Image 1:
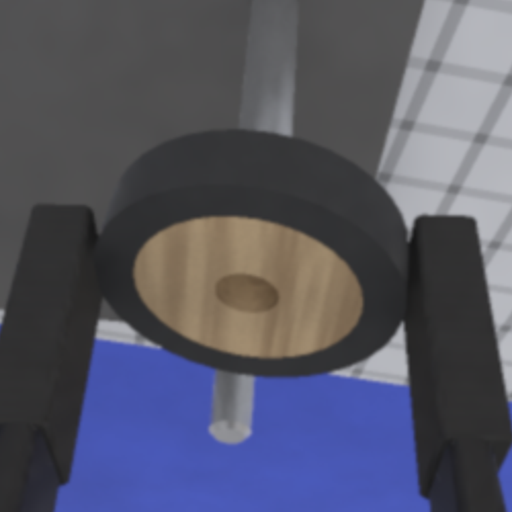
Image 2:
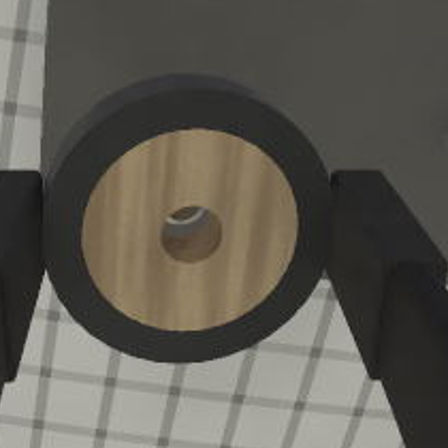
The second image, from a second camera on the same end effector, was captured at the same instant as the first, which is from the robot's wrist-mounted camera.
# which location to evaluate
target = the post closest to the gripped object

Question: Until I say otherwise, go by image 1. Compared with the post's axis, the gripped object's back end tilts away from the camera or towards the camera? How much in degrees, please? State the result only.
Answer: 0°
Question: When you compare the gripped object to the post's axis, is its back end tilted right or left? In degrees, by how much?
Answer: 5° left
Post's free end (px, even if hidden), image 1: (258, 219)
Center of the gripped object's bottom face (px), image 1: (258, 236)
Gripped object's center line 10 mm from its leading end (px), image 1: (248, 286)
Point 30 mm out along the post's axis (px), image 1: (246, 381)
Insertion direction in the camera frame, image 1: [0.07, -0.76, 0.65]
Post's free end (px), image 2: (180, 201)
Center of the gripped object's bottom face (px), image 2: (181, 209)
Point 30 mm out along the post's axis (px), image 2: (191, 277)
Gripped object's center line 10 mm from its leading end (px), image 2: (190, 231)
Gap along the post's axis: 3.5 mm
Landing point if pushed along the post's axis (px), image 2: (180, 201)
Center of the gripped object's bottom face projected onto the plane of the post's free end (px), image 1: (259, 219)
